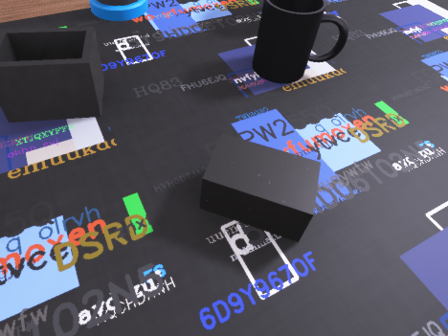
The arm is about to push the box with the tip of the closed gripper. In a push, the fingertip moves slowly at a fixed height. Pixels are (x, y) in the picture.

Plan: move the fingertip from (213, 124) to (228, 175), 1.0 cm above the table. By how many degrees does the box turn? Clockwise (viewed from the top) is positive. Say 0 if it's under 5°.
-17
